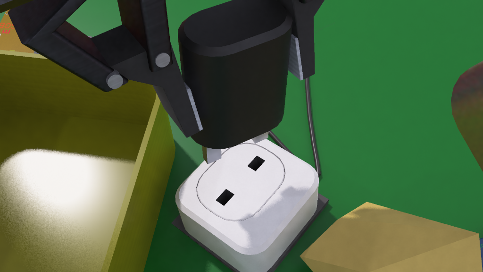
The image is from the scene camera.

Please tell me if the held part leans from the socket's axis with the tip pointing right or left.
Left
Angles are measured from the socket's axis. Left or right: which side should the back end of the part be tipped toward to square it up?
Left
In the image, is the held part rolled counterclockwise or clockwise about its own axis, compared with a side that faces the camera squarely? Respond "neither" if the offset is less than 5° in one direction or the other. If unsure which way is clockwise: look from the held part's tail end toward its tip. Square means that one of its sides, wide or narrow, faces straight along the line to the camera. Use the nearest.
Counterclockwise
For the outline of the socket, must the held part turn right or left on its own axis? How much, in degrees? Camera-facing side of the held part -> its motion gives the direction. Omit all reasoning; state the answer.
21° right
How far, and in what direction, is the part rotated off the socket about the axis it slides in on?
21 degrees clockwise
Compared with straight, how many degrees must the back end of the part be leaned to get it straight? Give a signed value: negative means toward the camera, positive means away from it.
-4°
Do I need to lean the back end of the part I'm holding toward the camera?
Yes.
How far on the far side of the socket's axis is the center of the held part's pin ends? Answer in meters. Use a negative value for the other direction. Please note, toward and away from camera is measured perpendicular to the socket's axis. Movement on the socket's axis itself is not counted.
0.0001
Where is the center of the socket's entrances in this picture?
(240, 179)
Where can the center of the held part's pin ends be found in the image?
(236, 148)
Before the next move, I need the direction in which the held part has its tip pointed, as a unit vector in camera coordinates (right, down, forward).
[-0.01, 0.67, 0.75]
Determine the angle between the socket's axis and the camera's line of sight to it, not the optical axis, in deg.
33
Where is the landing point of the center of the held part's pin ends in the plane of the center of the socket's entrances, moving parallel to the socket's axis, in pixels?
(240, 179)
